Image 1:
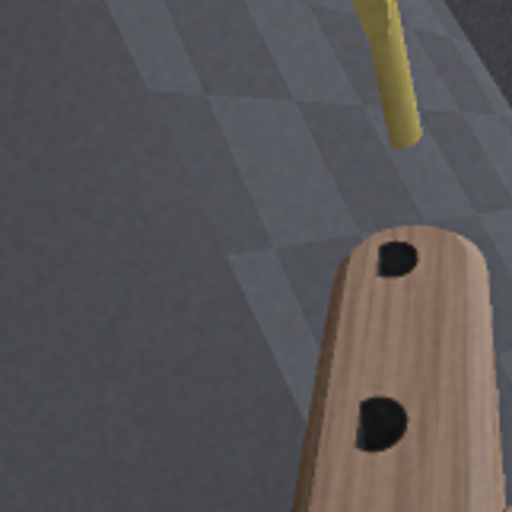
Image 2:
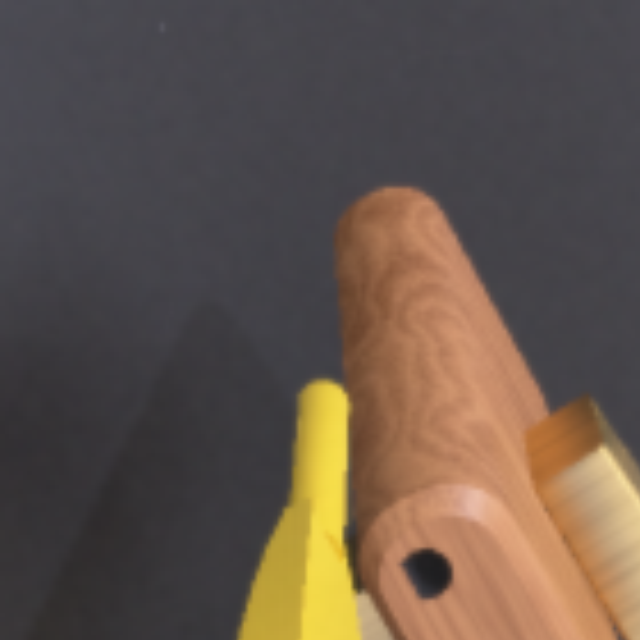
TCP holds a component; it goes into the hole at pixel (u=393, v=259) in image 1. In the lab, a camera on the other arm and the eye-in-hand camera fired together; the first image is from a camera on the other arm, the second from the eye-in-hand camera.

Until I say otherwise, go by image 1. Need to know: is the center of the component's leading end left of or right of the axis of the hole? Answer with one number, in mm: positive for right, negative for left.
+2.4
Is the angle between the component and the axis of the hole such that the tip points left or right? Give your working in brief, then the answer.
Tip at (402, 137)
10 mm back along its center line: (388, 66)
If it were straight, that would be at (395, 65)
The difference has a component of 6.9 px left
At about 8.27 px/mm, that's 6.9 / 8.27 = 0.8 mm
Its tail end leans asin(0.8 / 10) = 5° that way, so its tip points right
Final answer: Right
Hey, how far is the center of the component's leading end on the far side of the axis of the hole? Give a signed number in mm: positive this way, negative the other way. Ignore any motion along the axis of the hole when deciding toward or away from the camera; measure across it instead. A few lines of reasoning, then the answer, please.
Image 1: tip at (402, 137), hole at (393, 259)
Image 2: tip at (323, 403), hole at (425, 574)
Let g be the gap along the axis, d the offset away from image 1's camera, and s the offset to the right in image 1
s ≈ 2.4 mm
In image 1 it looks 13.4 mm out along the axis: 0.76 g + 0.65 d - 0.01 s = 13.4
In image 2 it looks -14.5 mm out along the axis: 0.64 g - 0.68 d - 0.36 s = -14.5
Solving: g = 0.3 mm, d = 20.3 mm
Final answer: +20.3
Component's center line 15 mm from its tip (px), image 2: (315, 523)
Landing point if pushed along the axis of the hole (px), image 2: (323, 401)
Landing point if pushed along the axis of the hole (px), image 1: (402, 139)
